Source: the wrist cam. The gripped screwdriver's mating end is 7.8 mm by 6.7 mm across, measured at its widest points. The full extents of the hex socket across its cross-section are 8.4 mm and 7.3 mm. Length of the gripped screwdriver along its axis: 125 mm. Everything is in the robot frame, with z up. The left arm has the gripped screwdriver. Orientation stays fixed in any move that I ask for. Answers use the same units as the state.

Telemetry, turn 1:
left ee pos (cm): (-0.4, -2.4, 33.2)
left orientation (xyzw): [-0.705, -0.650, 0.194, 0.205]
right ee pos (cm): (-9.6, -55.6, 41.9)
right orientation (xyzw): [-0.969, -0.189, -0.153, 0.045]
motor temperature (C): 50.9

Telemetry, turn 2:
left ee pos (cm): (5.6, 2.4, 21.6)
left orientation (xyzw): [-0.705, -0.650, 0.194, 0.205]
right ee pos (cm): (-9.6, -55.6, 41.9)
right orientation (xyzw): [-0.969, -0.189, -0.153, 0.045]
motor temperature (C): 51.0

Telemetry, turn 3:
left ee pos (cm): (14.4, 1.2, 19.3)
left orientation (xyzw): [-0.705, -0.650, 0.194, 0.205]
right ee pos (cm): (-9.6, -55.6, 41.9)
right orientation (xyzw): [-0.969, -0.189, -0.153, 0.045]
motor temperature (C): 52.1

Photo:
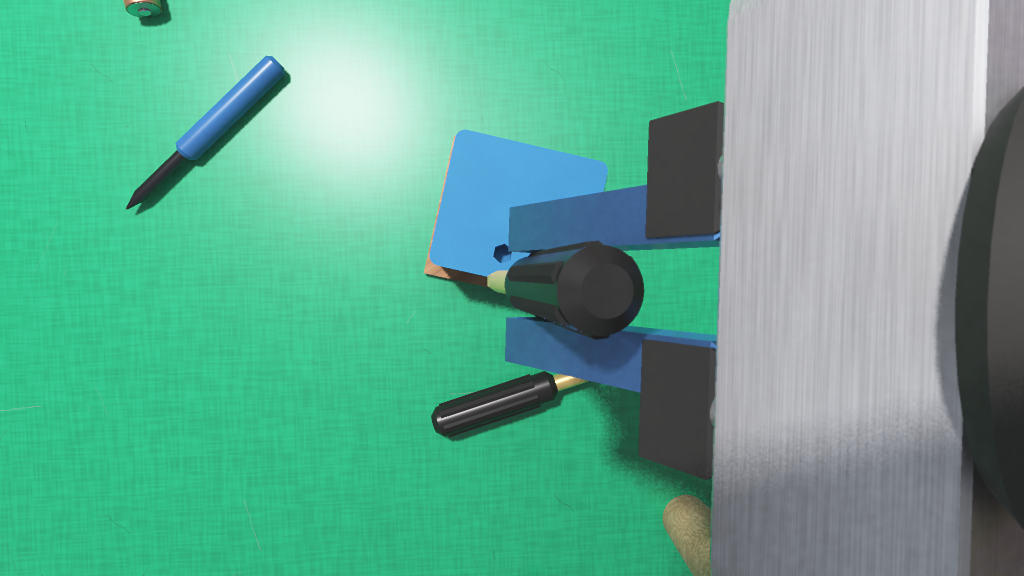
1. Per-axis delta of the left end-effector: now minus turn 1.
(14.8, 3.6, -13.9)
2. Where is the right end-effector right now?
(-9.6, -55.6, 41.9)
